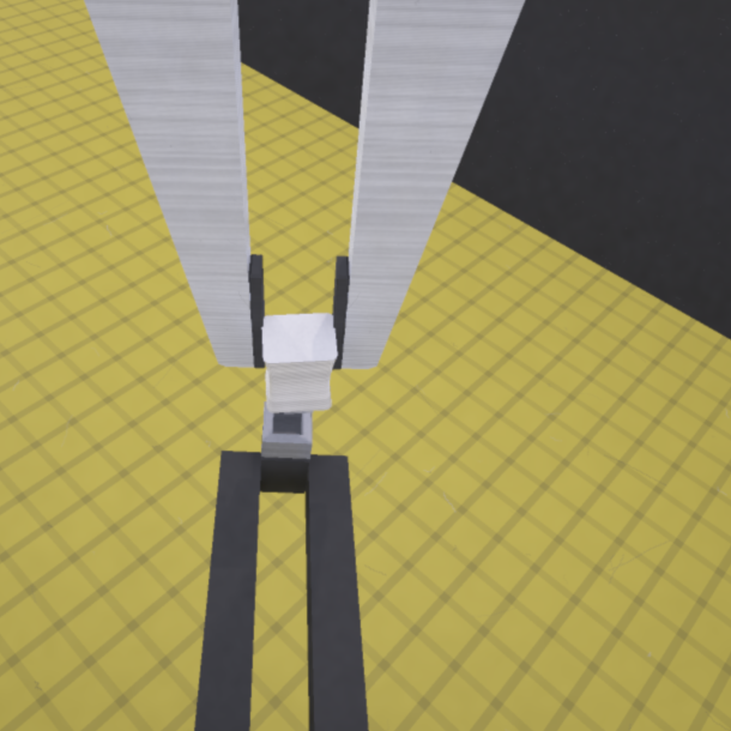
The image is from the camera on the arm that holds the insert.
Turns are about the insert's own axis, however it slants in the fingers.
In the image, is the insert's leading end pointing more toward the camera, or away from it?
away
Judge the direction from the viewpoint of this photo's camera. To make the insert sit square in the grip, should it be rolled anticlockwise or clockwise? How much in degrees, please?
4° clockwise
